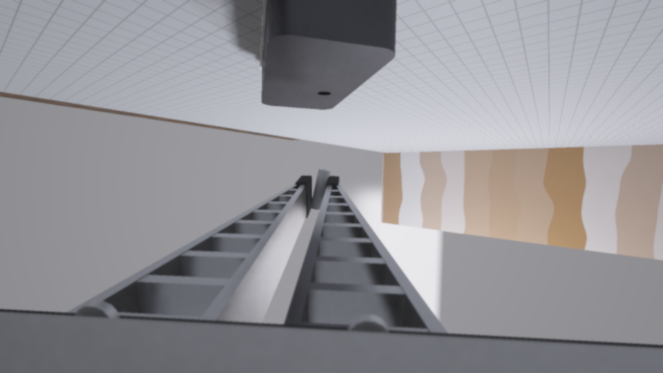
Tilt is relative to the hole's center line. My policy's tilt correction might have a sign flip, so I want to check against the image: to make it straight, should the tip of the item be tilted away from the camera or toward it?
The tip should be tilted away from the camera.
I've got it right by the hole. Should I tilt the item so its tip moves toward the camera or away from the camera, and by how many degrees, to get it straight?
Tip away from the camera, 8°
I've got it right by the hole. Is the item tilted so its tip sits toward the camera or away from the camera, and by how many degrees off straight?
Tip toward the camera, 8°
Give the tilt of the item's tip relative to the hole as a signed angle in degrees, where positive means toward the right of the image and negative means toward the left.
+11°
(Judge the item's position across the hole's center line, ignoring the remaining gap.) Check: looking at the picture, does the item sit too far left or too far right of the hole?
Too far right
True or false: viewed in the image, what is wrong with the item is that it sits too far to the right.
True
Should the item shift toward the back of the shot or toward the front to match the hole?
Toward the front
